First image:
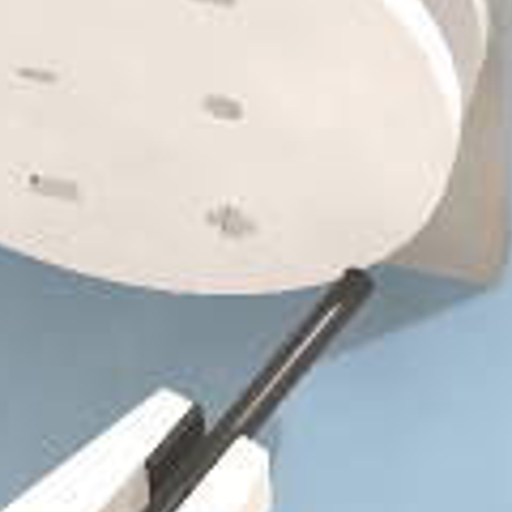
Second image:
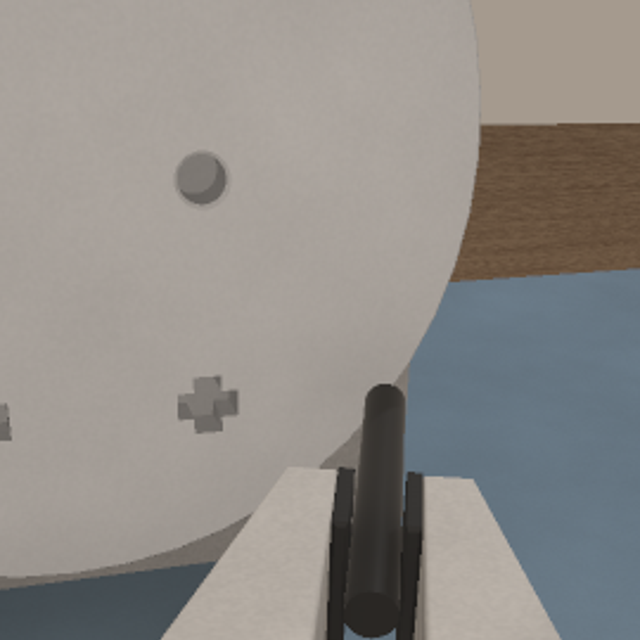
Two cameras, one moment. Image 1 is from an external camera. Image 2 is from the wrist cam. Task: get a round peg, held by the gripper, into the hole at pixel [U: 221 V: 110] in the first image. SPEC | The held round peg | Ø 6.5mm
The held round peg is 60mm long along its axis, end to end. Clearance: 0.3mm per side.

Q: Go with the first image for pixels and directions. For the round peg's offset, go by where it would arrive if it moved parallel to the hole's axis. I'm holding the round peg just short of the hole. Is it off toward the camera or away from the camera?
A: It's off away from the camera.
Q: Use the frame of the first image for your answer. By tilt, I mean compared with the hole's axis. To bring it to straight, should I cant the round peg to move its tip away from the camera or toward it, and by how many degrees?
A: Tip away from the camera, 5°
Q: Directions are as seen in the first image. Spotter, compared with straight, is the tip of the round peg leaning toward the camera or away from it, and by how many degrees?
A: Toward the camera, 5°
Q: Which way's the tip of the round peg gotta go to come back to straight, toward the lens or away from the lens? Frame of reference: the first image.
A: Away
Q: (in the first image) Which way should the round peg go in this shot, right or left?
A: It should go left.
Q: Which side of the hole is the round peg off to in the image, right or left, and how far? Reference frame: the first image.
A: Right, 33.5 mm
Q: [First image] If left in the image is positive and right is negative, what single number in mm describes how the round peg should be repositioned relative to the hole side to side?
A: +33.5 mm
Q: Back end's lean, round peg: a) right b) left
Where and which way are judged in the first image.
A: b
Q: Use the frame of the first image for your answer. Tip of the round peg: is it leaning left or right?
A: Right.
